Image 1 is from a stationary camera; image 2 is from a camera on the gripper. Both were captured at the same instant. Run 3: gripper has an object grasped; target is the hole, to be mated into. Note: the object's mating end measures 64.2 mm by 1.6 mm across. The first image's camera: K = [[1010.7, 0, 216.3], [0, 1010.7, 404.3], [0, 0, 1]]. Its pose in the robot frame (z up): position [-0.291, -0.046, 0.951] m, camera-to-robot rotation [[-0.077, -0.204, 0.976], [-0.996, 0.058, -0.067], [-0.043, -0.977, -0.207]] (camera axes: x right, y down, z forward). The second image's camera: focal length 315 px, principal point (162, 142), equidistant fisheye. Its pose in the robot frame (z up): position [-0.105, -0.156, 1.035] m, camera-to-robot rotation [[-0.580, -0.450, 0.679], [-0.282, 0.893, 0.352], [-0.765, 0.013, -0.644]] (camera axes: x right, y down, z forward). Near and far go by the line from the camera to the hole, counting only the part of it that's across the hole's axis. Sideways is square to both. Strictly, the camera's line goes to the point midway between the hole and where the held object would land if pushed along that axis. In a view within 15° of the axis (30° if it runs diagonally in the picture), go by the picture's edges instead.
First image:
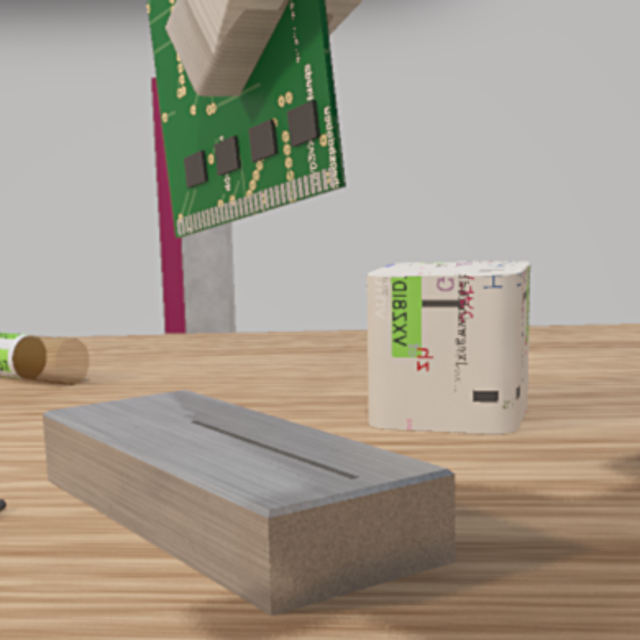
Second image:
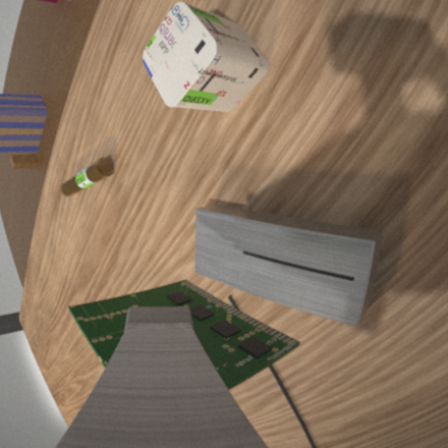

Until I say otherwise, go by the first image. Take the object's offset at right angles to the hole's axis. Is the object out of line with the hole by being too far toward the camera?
Yes
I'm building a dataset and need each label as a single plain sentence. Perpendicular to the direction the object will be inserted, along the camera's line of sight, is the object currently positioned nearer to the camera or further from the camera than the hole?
It is positioned nearer to the camera.
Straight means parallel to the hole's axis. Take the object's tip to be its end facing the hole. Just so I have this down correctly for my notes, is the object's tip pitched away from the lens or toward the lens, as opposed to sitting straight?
Toward
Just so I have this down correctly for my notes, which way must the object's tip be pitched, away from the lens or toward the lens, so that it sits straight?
Away
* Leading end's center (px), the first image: (250, 216)
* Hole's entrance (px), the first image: (264, 446)
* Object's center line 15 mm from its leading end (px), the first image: (241, 143)
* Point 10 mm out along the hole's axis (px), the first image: (262, 401)
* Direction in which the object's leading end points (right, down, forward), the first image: [0.12, 0.99, 0.07]
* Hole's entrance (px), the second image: (294, 265)
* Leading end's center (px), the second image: (234, 308)
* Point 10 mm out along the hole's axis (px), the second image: (284, 272)
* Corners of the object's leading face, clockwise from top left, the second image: (187, 280), (298, 340), (297, 343), (187, 283)
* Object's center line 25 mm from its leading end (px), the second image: (179, 330)
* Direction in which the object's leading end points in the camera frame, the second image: [0.86, -0.01, 0.52]
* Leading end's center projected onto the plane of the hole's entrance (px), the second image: (294, 268)
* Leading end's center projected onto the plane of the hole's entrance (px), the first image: (258, 447)
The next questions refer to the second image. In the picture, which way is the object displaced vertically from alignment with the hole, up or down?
Down
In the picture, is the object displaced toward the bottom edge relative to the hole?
Yes
